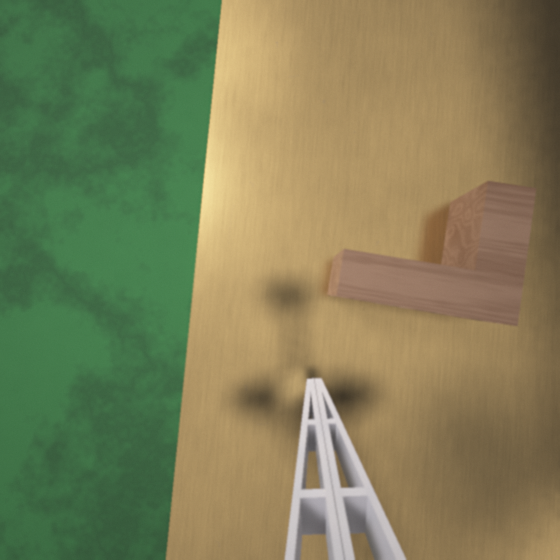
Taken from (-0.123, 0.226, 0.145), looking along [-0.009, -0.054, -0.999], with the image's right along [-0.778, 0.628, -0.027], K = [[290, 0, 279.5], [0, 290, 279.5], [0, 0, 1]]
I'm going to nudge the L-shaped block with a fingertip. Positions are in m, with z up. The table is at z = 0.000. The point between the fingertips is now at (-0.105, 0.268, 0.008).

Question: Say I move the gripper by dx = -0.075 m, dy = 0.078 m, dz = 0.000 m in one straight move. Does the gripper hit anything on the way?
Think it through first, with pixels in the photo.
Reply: Path of the gripper's tip: (314, 388) to (551, 421)
Height above the table: 0.008 m to 0.008 m
Nothing is in the way.
Answer: No.
